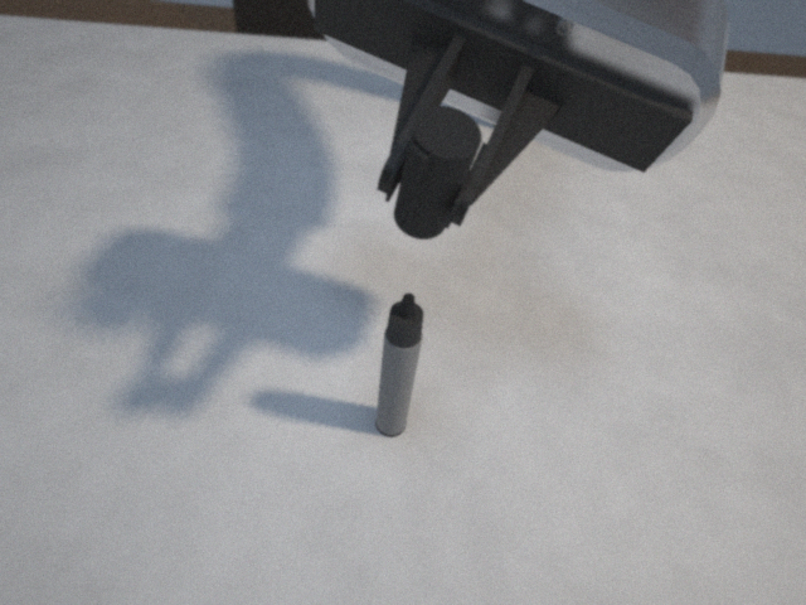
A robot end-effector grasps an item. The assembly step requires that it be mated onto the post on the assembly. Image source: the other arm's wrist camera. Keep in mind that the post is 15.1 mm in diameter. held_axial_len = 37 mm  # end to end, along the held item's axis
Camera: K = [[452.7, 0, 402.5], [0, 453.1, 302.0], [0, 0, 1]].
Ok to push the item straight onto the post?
No. Tilt the item's tail end 6° left and 18° farther from the camera, pivoting on its leading end. Then push it straight on.
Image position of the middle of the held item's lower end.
(420, 216)
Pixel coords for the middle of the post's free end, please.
(409, 297)
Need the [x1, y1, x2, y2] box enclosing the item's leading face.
[393, 194, 447, 240]
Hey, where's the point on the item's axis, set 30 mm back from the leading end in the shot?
(441, 150)
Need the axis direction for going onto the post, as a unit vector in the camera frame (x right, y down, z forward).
[-0.09, 0.69, 0.72]
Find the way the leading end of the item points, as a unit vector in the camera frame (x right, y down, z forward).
[-0.15, 0.42, 0.89]
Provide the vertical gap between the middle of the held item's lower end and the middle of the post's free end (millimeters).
37.2 mm
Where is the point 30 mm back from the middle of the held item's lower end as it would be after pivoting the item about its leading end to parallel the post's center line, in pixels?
(433, 127)
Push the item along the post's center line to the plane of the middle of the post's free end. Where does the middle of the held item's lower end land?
(408, 296)
